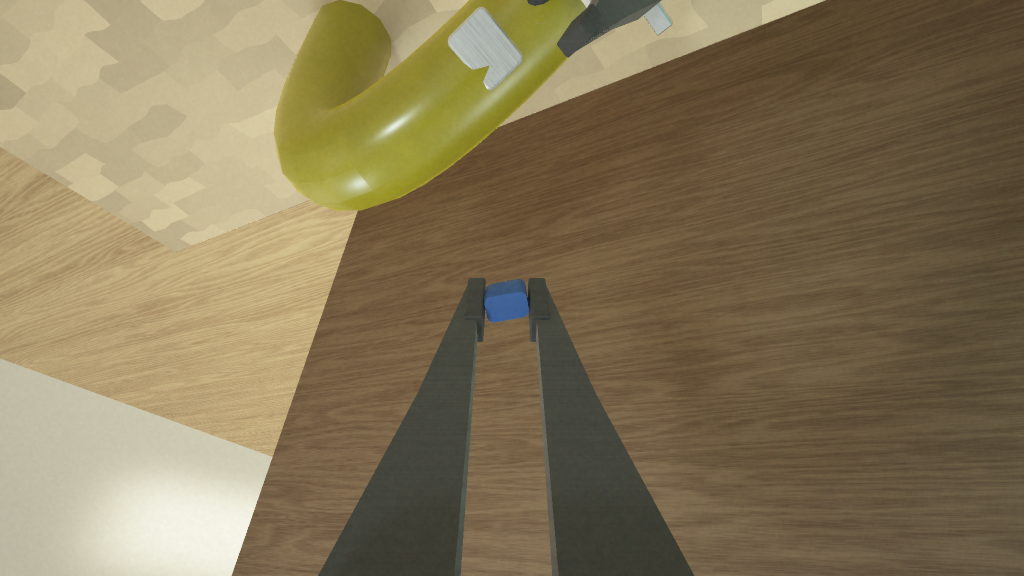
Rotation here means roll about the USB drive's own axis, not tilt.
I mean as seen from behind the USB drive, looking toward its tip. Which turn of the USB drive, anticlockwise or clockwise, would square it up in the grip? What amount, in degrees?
11° clockwise
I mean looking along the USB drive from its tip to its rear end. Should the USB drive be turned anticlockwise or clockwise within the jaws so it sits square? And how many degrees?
11° anticlockwise
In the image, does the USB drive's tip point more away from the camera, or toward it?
away
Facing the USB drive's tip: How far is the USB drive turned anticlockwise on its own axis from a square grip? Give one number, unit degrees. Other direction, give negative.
-11
